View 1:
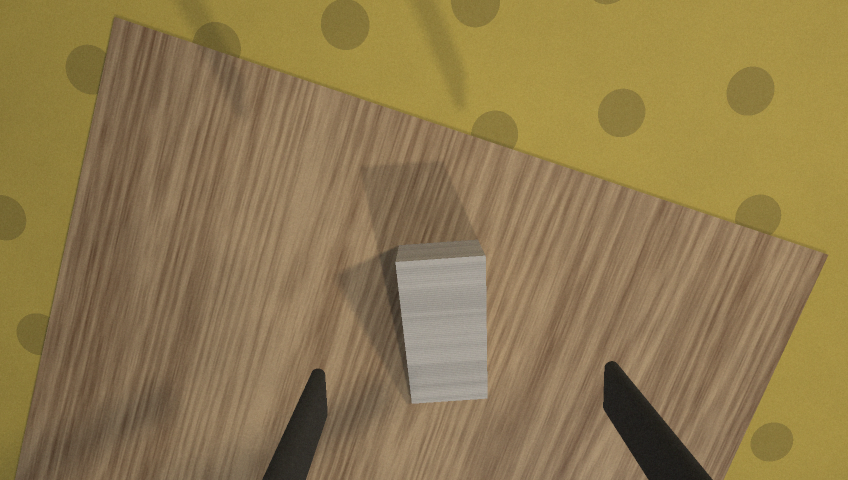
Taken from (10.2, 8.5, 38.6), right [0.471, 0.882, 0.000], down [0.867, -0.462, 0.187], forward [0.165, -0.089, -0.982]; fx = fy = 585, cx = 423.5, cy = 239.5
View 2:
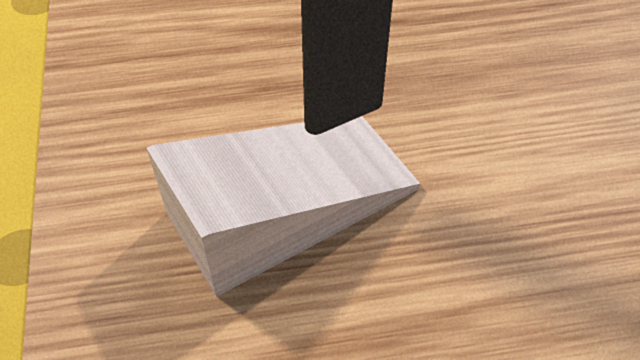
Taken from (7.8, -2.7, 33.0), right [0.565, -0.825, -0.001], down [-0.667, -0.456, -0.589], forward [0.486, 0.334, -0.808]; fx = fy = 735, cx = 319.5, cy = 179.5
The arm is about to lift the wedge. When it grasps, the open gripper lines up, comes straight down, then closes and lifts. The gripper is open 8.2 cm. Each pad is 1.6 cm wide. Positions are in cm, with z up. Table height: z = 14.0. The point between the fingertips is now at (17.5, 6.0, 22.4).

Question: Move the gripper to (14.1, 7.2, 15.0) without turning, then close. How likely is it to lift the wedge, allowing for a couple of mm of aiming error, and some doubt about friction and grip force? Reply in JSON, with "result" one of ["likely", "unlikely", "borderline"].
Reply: {"result": "unlikely"}

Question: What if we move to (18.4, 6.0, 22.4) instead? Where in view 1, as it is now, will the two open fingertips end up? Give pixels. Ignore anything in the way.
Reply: (341, 416) and (614, 409)

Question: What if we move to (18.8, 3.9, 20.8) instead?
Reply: (297, 432) and (546, 426)

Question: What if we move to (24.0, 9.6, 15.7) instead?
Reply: (502, 410) and (696, 405)

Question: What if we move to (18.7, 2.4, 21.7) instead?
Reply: (250, 464) and (508, 458)

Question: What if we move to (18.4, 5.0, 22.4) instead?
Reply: (312, 431) and (584, 424)

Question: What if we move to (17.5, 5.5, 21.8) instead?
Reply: (315, 392) and (581, 385)

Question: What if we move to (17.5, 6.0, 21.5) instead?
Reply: (331, 381) and (594, 374)
